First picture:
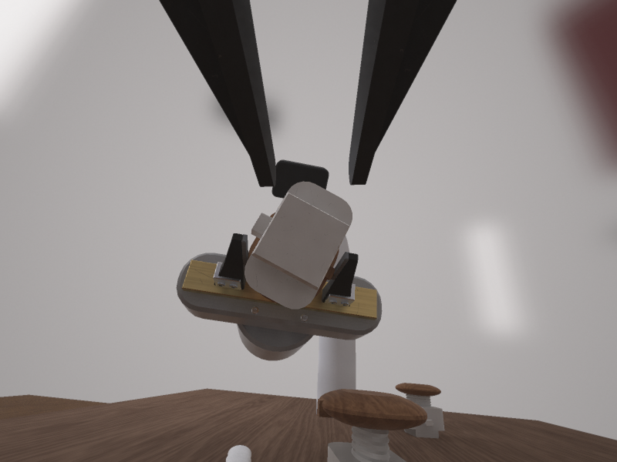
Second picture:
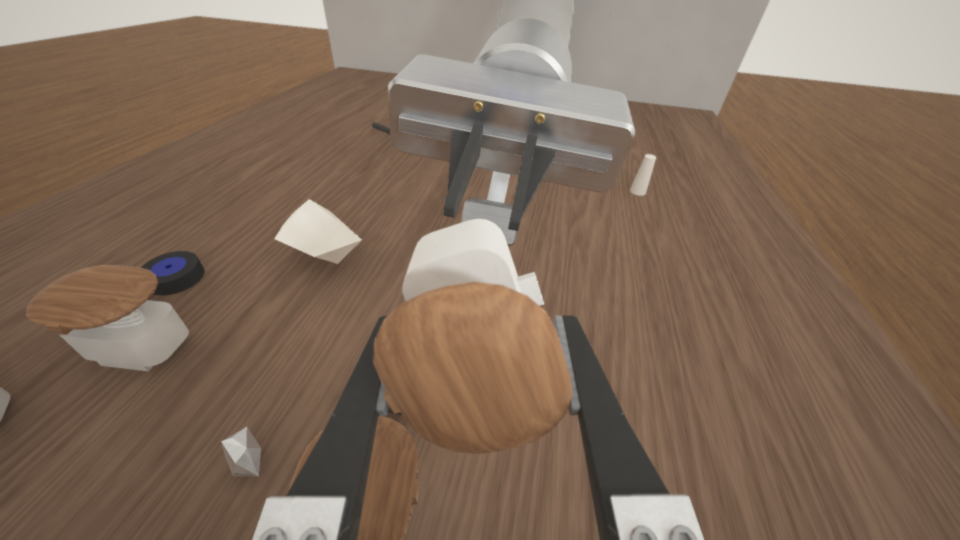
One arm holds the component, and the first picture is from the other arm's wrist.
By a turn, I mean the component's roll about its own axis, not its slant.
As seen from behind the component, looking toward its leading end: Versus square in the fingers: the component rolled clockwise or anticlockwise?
Anticlockwise
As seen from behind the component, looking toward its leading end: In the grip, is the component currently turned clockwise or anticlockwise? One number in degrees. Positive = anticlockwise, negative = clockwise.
18.9
